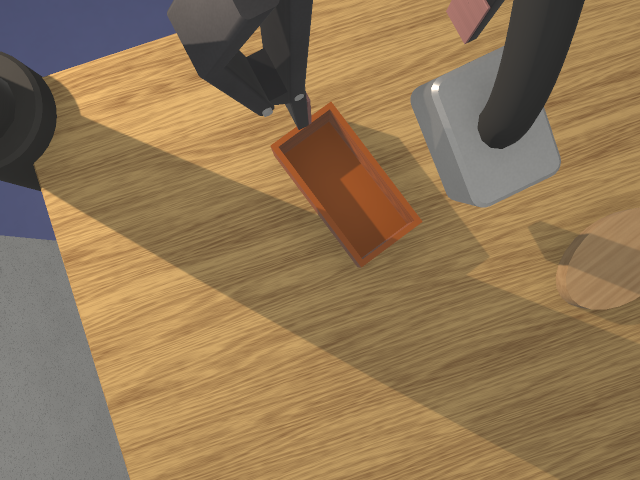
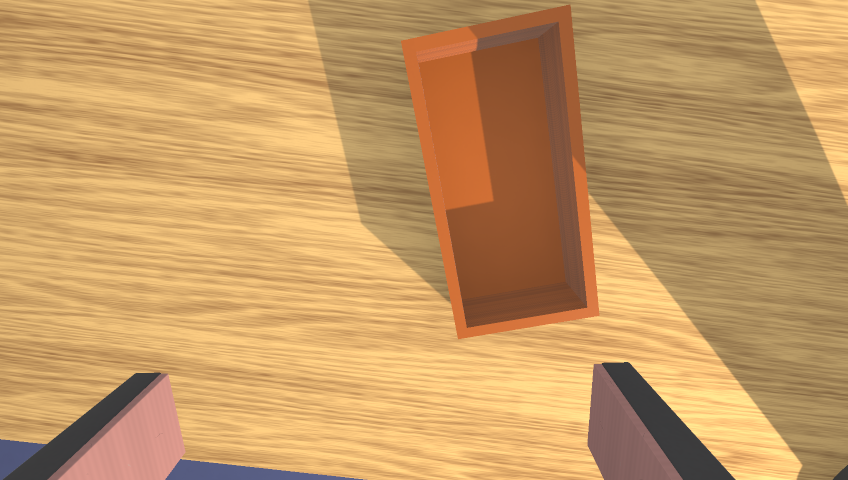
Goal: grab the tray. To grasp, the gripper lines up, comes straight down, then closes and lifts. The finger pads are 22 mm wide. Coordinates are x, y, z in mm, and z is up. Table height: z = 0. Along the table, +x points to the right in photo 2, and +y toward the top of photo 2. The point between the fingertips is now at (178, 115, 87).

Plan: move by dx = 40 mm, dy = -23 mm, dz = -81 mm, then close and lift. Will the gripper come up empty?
Yes
